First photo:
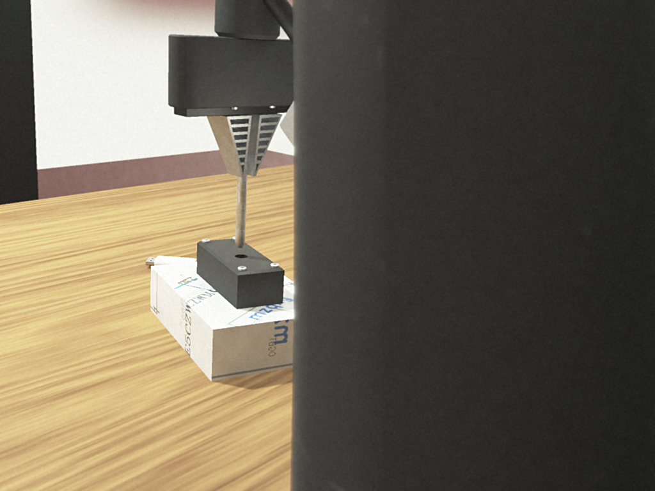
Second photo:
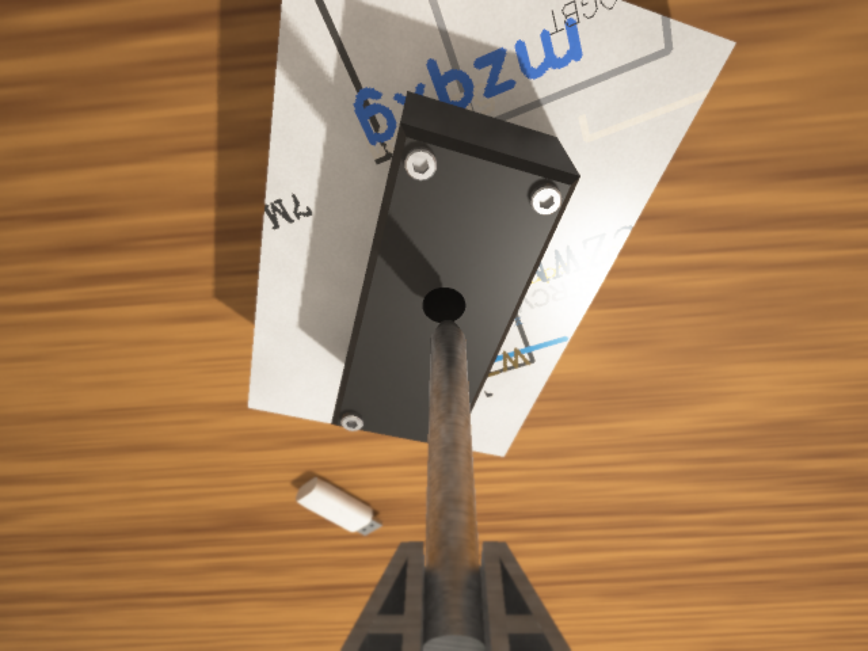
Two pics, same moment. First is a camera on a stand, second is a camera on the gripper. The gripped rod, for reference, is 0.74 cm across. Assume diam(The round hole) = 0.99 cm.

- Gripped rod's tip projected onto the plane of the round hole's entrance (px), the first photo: (239, 256)
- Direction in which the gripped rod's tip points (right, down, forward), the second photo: [0.00, -0.61, 0.79]
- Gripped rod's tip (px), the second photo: (447, 327)
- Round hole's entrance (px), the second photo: (444, 305)
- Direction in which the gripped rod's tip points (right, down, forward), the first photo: [-0.07, 0.96, 0.28]
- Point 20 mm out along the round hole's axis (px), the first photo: (242, 230)
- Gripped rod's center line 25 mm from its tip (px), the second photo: (449, 410)
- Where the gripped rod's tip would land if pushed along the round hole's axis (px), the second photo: (447, 309)
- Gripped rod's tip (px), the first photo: (239, 247)
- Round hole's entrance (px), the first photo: (241, 256)
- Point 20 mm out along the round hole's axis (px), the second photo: (444, 362)
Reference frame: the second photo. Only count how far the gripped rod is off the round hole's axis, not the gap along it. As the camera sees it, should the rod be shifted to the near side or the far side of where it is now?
the near side
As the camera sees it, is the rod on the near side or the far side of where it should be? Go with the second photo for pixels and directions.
the far side
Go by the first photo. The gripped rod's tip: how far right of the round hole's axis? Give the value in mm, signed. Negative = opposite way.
-1.3
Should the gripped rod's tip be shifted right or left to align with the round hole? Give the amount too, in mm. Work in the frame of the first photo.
1.3 mm right
